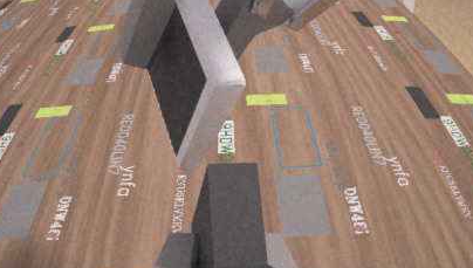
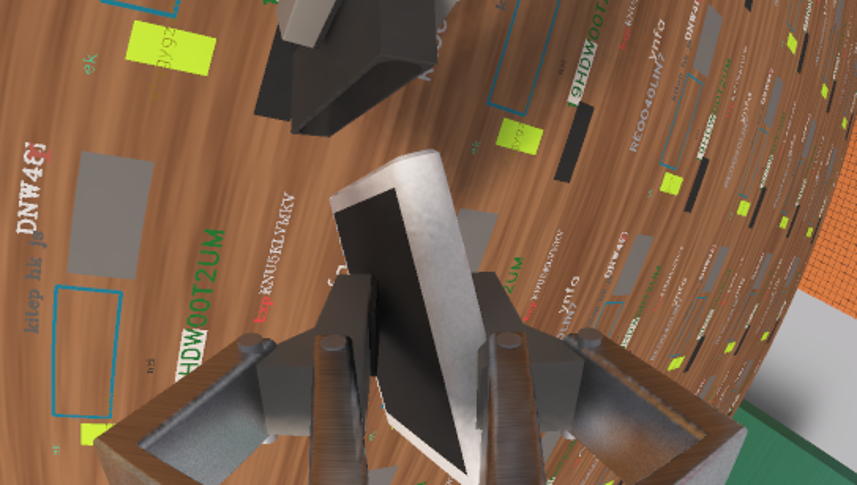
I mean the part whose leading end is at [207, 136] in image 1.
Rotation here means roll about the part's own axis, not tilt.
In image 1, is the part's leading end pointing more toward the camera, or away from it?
toward
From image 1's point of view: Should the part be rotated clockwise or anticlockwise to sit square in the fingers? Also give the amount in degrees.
20 degrees clockwise
